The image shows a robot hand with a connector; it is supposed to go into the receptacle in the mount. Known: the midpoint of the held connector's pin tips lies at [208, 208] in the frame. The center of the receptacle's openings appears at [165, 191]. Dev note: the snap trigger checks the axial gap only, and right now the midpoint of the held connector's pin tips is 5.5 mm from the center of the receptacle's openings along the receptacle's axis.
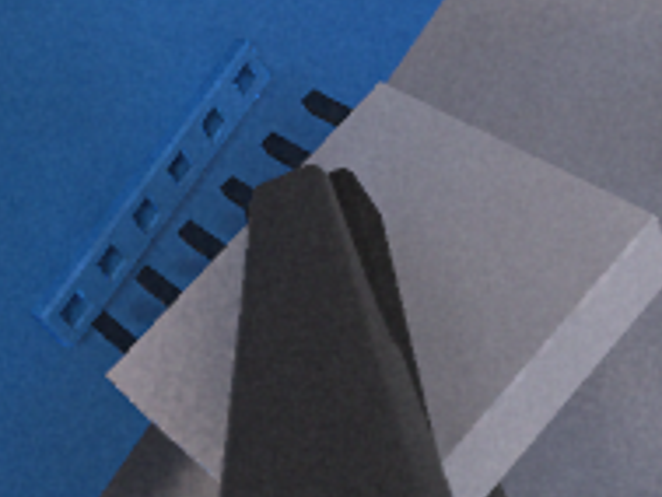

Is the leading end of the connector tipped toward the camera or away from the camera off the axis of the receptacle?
Away
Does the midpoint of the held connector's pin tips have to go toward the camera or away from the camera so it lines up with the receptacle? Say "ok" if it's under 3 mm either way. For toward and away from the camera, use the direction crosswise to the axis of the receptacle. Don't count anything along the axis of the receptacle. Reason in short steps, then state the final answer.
Leading end at [208, 208], receptacle at [165, 191]
Gap along the axis ≈ 5.5 mm
Pushed straight in, it lands at [163, 192]
Its miss has a component of 0.7 px toward the camera
Scale that way ≈ 8.16 px/mm
Offset = 0.7 / 8.16 = 0.1 mm
Answer: ok
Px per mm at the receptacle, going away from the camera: 8.2
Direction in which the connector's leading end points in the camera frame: [-0.57, -0.33, 0.75]
